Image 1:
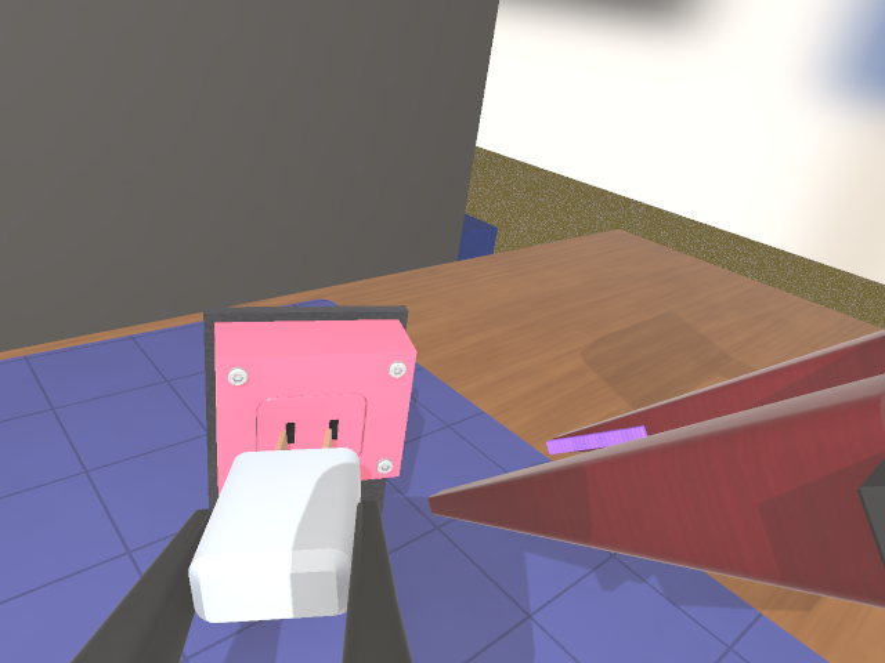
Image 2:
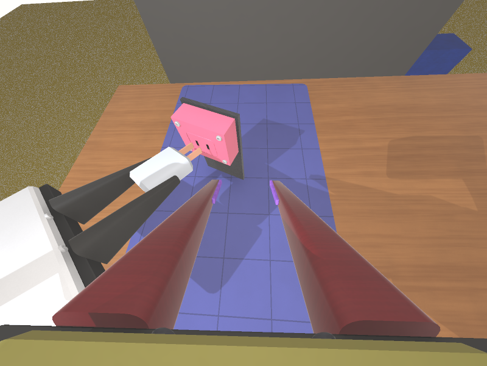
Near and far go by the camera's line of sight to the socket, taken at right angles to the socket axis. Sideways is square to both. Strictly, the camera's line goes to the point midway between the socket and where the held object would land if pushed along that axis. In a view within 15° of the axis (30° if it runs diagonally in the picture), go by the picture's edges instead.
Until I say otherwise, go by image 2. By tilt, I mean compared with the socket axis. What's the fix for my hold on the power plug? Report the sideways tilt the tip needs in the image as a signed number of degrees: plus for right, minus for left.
-16°
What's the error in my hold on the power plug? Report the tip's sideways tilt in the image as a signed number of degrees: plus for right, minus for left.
16°
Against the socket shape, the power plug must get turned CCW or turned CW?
CW
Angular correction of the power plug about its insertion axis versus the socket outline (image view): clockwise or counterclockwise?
clockwise
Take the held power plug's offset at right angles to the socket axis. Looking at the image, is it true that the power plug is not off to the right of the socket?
Yes
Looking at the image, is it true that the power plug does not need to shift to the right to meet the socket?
No
